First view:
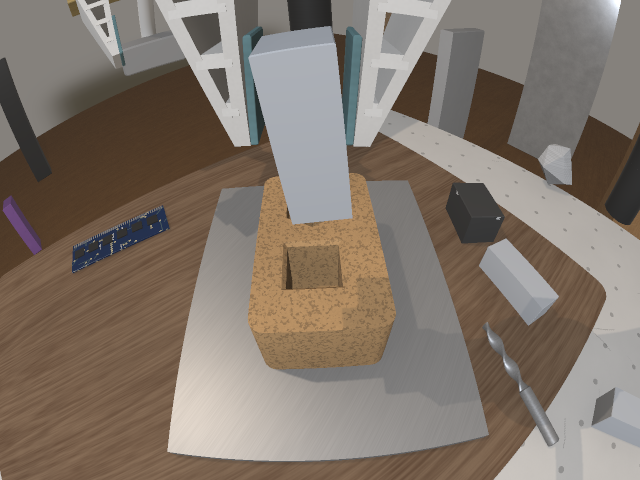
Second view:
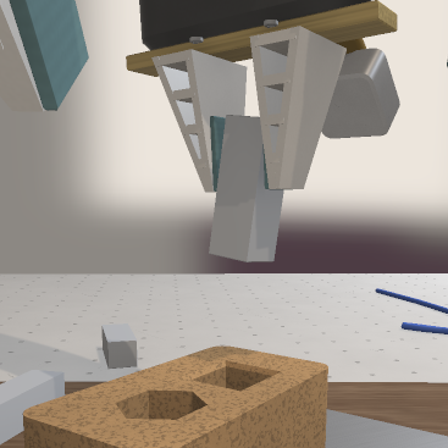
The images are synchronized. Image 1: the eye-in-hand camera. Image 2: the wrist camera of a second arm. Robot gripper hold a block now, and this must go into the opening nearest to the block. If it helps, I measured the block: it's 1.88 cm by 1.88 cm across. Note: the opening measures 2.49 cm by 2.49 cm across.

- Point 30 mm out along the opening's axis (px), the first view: (310, 213)
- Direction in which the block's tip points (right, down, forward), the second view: [-0.15, 0.98, 0.16]
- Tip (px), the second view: (241, 257)
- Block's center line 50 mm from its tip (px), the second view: (258, 131)
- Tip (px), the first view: (321, 201)
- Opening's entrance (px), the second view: (232, 374)
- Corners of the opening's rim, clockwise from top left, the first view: (287, 244), (338, 242), (343, 283), (285, 286)
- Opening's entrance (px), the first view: (313, 263)
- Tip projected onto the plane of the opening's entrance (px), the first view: (323, 283)
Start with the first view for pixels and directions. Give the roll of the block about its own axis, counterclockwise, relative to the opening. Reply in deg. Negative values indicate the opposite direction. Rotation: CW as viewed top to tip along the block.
-1.4
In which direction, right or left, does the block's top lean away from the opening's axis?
Left
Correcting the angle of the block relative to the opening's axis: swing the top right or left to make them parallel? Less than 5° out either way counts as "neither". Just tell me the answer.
Right
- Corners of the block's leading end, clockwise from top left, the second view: (208, 253), (237, 253), (273, 261), (246, 262)
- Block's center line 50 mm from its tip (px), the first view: (296, 53)
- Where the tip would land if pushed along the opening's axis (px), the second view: (240, 365)
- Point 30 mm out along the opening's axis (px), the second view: (232, 299)
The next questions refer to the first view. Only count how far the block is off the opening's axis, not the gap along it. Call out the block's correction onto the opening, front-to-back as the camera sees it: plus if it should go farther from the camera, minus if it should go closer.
+11.6 mm
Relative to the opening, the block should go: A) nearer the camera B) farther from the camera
B
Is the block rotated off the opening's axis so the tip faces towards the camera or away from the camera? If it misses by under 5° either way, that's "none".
none
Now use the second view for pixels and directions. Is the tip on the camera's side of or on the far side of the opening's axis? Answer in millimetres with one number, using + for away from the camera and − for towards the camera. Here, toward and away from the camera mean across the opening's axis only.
11.8
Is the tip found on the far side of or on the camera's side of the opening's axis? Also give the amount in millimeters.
Far side, 11.8 mm
